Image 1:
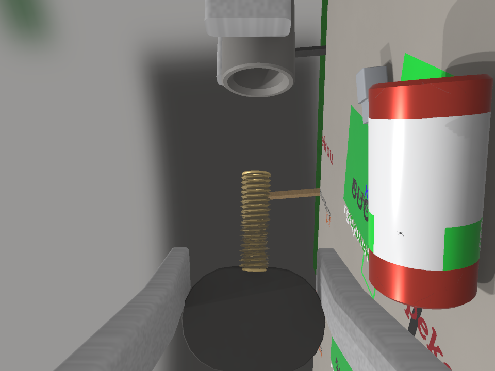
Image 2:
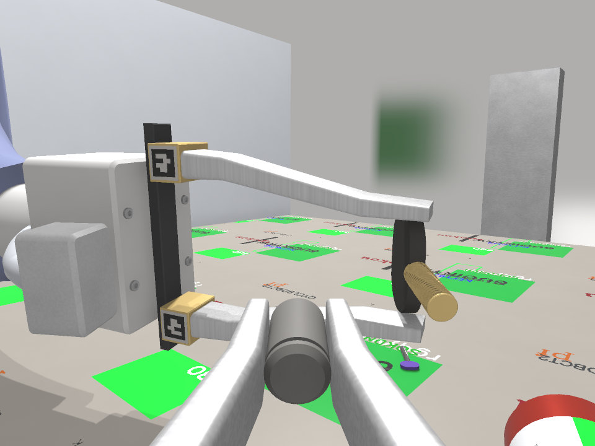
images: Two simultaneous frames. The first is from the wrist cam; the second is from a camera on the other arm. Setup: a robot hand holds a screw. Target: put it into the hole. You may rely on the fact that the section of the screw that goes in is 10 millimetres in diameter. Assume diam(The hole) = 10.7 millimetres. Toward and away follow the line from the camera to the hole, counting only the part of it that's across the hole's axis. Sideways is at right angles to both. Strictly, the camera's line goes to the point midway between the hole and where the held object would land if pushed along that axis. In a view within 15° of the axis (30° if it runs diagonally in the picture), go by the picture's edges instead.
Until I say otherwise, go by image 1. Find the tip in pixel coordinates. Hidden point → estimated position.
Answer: [256, 173]
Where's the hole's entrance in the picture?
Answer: [258, 83]
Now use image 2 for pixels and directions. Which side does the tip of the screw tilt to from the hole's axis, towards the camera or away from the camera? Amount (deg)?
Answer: 0°
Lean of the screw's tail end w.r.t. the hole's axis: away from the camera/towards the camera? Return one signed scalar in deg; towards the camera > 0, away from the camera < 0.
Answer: 0
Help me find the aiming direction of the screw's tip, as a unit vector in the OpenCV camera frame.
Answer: [-0.01, 0.24, -0.97]
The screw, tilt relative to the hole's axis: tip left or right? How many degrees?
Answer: Left, 1°
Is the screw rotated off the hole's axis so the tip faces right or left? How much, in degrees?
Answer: Left, 1°
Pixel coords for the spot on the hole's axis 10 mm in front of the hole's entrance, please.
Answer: [297, 308]
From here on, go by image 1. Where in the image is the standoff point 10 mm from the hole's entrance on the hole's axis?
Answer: [257, 128]
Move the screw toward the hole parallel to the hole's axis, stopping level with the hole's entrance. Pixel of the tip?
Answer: [256, 143]
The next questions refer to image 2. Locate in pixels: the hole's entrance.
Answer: [297, 322]
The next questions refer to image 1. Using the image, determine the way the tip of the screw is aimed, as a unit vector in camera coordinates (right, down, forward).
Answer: [0.02, -0.99, 0.16]
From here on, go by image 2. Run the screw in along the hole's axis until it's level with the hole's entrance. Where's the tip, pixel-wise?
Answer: [454, 322]
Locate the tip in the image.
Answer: [442, 308]
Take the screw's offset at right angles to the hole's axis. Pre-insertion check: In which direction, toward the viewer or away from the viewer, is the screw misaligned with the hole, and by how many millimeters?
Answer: Away from the viewer, 17 mm
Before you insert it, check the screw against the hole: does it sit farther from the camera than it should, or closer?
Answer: Farther
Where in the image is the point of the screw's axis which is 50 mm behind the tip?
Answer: [404, 257]
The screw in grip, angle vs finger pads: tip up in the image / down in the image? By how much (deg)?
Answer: Down, 1°
